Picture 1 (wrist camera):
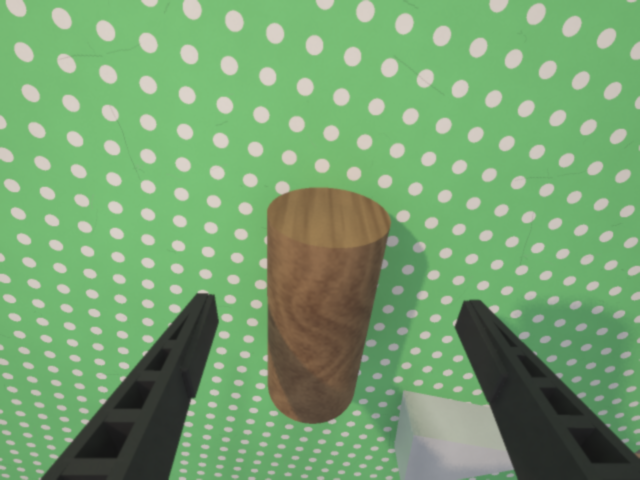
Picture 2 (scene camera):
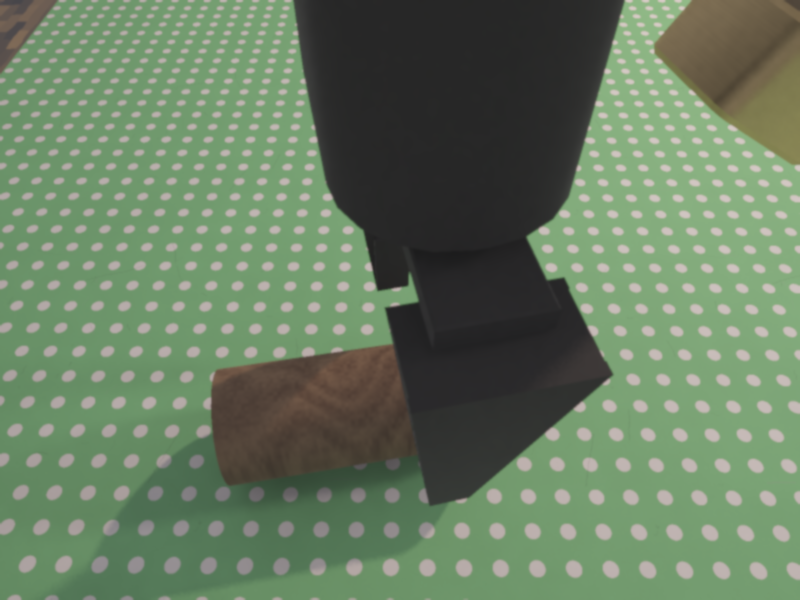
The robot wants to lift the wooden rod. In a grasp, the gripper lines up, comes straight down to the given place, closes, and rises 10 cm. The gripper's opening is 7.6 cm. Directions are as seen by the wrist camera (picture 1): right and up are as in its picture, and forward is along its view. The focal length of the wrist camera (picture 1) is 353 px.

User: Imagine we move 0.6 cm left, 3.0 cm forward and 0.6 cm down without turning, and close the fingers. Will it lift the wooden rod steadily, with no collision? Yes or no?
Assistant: Yes

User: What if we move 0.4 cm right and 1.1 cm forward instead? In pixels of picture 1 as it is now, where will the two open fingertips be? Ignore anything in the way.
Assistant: (237, 301) and (456, 307)

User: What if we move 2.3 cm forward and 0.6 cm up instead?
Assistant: (235, 280) and (434, 285)

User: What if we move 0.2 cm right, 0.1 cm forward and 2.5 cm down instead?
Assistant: (225, 385) and (463, 389)

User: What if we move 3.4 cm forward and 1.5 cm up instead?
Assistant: (241, 253) and (425, 259)
